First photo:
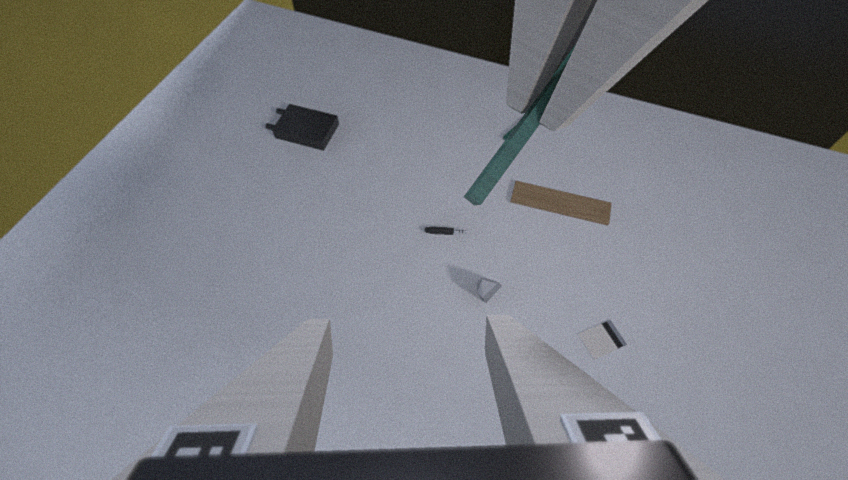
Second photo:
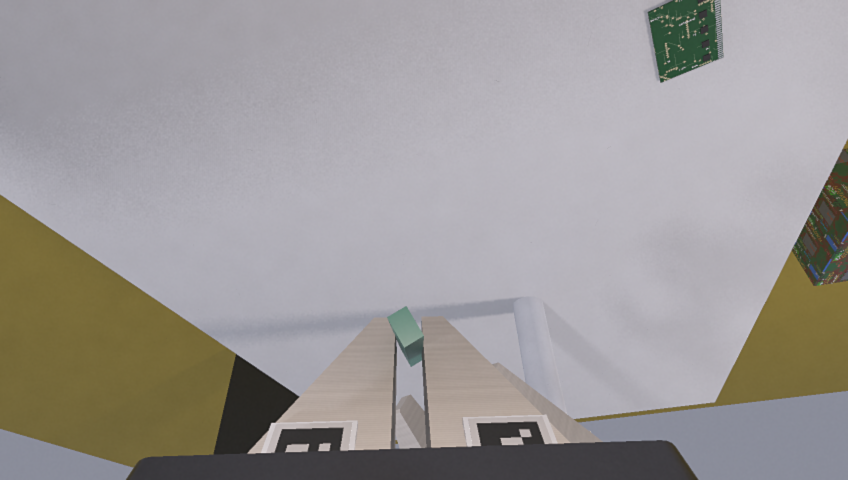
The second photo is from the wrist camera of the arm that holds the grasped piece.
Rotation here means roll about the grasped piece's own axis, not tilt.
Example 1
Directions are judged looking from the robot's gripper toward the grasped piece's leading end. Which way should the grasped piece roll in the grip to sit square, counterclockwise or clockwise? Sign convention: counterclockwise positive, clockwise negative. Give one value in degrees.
-29
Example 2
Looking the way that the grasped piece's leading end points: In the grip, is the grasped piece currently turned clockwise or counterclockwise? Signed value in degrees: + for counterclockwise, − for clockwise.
29
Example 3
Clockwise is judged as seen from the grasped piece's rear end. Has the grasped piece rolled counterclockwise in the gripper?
yes
